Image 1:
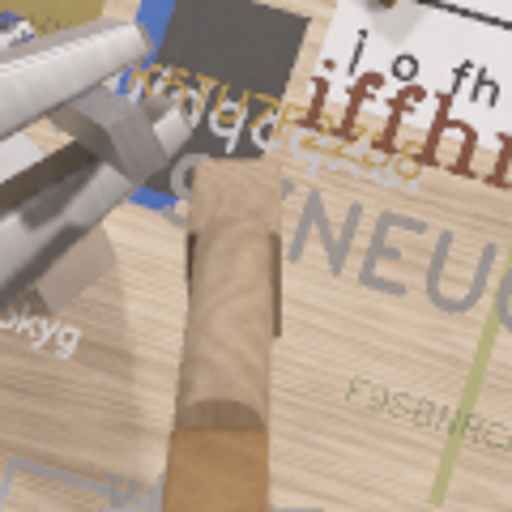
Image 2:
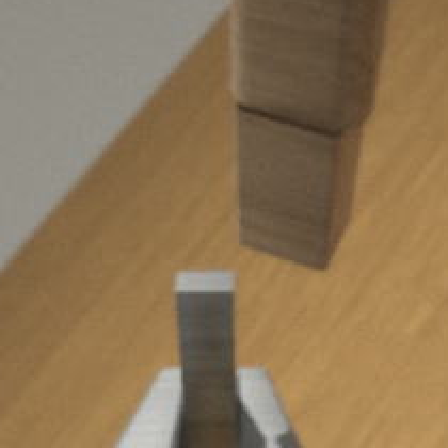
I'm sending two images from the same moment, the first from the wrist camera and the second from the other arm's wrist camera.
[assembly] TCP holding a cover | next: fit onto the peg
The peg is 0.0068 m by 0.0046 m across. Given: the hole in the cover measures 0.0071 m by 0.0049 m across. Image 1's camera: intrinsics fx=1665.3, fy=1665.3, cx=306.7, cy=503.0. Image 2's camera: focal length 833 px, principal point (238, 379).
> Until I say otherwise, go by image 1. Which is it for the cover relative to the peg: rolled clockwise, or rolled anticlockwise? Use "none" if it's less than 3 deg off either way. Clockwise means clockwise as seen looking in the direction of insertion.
clockwise

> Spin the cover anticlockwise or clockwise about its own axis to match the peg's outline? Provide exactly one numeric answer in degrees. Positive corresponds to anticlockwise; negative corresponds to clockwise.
24

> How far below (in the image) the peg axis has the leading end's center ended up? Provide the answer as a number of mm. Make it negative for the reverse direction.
7.1

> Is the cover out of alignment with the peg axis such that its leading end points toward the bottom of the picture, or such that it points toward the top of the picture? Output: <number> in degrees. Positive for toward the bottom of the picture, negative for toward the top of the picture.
-9

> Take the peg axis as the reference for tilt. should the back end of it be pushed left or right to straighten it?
right

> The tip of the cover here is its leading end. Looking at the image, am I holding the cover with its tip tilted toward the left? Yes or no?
No

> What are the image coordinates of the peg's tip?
(138, 146)

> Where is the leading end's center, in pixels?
(239, 210)

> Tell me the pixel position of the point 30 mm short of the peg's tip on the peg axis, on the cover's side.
(220, 200)

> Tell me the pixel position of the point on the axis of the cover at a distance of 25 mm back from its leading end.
(232, 306)

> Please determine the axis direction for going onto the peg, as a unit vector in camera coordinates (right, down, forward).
[-0.34, -0.35, 0.87]

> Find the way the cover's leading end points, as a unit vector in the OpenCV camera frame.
[-0.01, -0.52, 0.85]

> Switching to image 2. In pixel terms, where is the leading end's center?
(294, 232)

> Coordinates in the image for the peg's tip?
(204, 281)

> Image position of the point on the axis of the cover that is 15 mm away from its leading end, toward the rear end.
(300, 137)

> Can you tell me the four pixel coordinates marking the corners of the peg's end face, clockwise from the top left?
(177, 271), (233, 271), (233, 290), (175, 291)

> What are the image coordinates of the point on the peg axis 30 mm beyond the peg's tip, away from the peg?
(191, 11)

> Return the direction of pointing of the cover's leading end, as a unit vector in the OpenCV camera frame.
[0.01, 0.53, 0.85]

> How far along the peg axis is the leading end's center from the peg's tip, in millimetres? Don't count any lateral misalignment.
3.0 mm

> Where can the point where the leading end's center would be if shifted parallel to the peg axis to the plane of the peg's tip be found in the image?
(293, 255)

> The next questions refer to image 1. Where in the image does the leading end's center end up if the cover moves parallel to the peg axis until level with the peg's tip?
(231, 205)

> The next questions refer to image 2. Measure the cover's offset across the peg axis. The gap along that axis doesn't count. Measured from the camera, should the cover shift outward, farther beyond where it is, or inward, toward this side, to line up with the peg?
Inward
